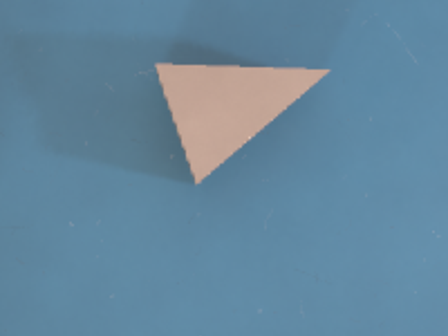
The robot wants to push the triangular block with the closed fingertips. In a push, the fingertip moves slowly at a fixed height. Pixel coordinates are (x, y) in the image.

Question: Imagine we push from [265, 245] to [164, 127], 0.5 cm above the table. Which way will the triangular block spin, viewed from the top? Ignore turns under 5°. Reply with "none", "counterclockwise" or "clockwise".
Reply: clockwise
